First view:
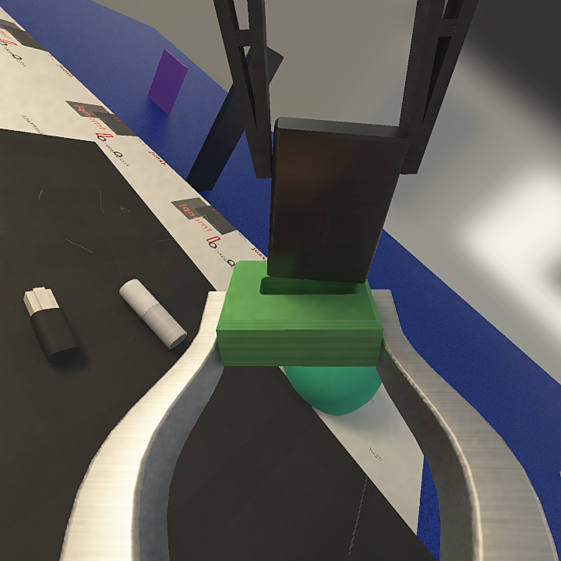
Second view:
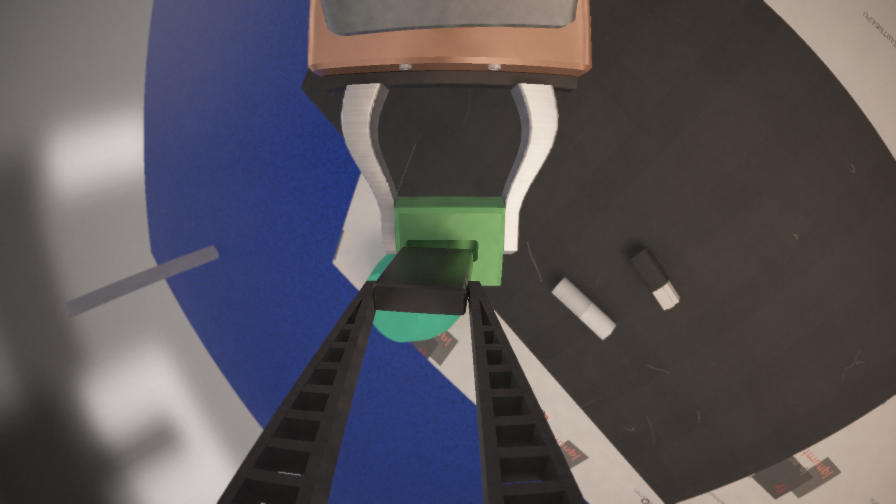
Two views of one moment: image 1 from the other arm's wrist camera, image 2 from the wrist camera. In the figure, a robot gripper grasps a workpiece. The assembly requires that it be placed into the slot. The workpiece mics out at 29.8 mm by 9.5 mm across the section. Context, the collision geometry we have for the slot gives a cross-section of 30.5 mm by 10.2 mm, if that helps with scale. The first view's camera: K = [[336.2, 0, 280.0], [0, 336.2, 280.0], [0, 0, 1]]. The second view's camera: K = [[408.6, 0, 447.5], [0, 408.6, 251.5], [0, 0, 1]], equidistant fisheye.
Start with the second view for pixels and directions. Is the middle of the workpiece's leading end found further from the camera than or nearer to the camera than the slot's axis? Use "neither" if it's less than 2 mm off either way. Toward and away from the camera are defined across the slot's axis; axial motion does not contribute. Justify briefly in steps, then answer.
The second view: leading end at (436, 258), slot at (441, 251)
The first view: leading end at (315, 271), slot at (309, 285)
Let g be the gap along the axis, d the offset away from the second view's camera, and s the offset to the right in the second view
s ≈ -1.9 mm
In the second view it looks 3.0 mm out along the axis: 0.43 g + 0.9 d + 0.01 s = 3.0
In the first view it looks 4.2 mm out along the axis: 0.83 g + 0.56 d + 0.01 s = 4.2
Solving: g = 4.2 mm, d = 1.4 mm
So: neither
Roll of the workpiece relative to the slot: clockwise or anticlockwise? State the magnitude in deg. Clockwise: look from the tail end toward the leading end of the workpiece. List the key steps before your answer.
Across its leading end, its midline runs from (402, 257) to (471, 260)
Matched to the slot, that would run from (402, 257) to (471, 260)
So it's rolled about 0°
So: 0°
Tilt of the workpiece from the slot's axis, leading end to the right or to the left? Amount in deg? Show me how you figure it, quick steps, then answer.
Leading end at (436, 258)
30 mm back along its center line: (424, 285)
If it were straight, that would be at (434, 297)
The difference has a component of 10.2 px to the left
At about 2.93 px/mm, that's 10.2 / 2.93 = 3.5 mm
Its tail end leans asin(3.5 / 30) = 7° that way, so its leading end points to the right
So: Right, 7°
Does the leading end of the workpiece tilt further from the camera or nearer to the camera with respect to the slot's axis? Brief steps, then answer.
Leading end at (436, 258)
30 mm back along its center line: (424, 285)
If it were straight, that would be at (434, 297)
The difference has a component of 10.8 px nearer to the camera
At about 2.5 px/mm, that's 10.8 / 2.5 = 4.3 mm
Its tail end leans asin(4.3 / 30) = 8° that way, so its leading end points further from the camera
So: Further
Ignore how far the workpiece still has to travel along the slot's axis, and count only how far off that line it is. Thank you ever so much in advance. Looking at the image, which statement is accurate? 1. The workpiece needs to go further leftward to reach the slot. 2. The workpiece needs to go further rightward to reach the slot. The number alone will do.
2
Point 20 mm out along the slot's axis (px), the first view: (309, 225)
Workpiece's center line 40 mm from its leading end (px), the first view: (339, 138)
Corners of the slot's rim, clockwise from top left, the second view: (404, 240), (478, 240), (477, 262), (405, 262)
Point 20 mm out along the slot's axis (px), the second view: (440, 274)
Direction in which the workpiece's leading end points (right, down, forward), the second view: [0.11, -0.29, 0.95]
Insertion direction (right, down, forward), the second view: [0.00, -0.44, 0.90]
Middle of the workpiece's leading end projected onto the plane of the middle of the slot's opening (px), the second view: (436, 254)
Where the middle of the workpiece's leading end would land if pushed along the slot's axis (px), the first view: (315, 282)
